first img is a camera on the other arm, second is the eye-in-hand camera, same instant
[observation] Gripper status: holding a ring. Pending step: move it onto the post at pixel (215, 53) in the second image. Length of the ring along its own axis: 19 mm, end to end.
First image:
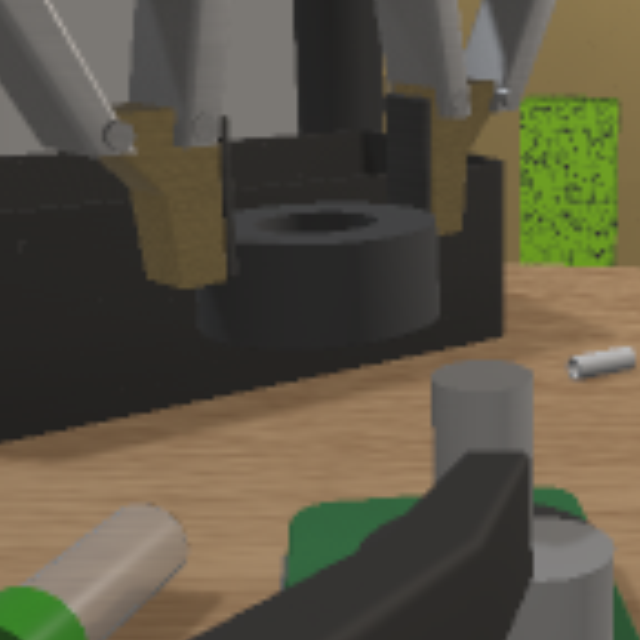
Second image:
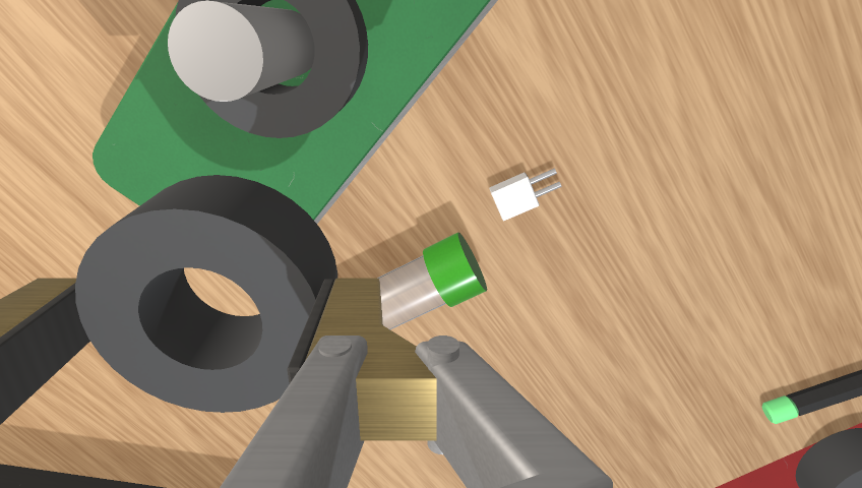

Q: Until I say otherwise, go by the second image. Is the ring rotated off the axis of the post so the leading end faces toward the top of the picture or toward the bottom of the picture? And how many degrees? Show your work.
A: Leading end at (236, 272)
10 mm back along its center line: (218, 296)
If it were straight, that would be at (218, 295)
The difference has a component of 1.7 px toward the bottom of the picture
At about 4.47 px/mm, that's 1.7 / 4.47 = 0.4 mm
Its back end leans asin(0.4 / 10) = 2° that way, so its leading end points toward the top of the picture
Final answer: 2° up
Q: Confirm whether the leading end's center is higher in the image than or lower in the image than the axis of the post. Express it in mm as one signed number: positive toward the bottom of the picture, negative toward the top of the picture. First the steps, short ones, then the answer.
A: Leading end at (236, 272), post at (215, 53)
Gap along the axis ≈ 1.0 mm
Pushed straight on, it lands at (237, 270)
Its miss has a component of 219.1 px toward the bottom of the picture
Scale that way ≈ 4.92 px/mm
Offset = 219.1 / 4.92 = 44.5 mm
Final answer: +44.5
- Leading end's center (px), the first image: (322, 318)
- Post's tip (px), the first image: (482, 375)
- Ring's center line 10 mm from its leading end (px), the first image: (319, 267)
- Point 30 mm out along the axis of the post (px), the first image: (481, 202)
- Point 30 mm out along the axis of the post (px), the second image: (125, 64)
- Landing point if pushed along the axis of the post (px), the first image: (322, 323)
